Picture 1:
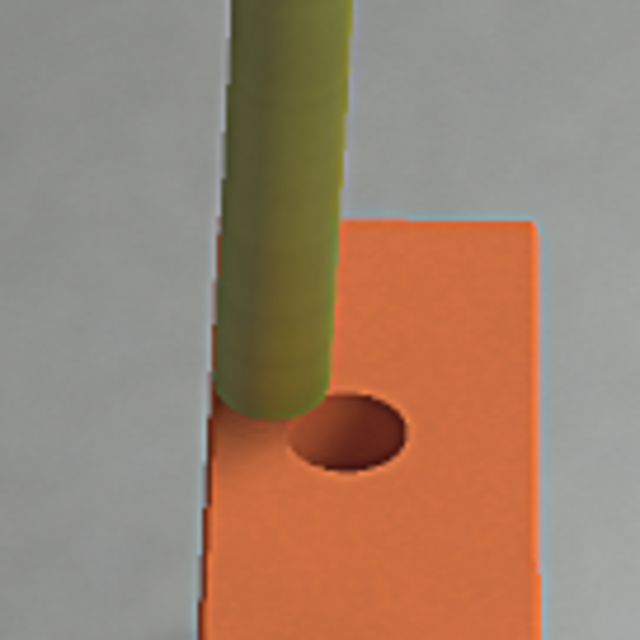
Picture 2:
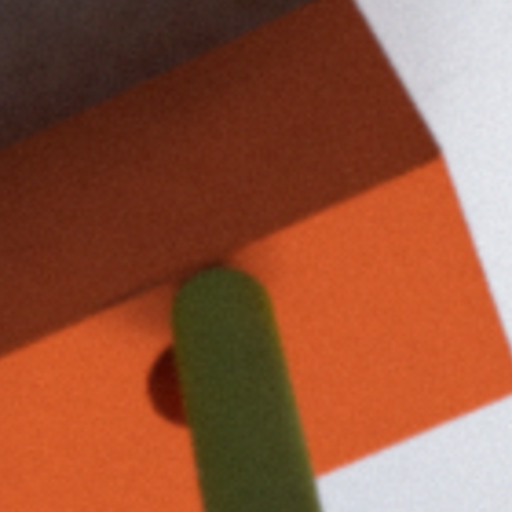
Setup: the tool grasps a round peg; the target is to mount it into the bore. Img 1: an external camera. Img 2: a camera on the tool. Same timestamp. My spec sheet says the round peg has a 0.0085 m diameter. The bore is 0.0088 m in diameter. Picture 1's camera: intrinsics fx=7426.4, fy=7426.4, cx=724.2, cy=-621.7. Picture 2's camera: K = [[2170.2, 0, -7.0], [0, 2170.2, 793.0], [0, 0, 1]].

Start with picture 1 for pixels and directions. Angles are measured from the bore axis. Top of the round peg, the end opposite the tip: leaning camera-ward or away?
Camera-ward
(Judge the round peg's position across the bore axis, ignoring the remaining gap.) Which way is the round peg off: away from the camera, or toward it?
away
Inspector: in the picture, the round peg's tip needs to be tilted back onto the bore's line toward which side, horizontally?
Right
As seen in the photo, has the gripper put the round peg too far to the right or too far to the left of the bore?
It has put it too far to the left.
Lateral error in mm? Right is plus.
-5.5 mm
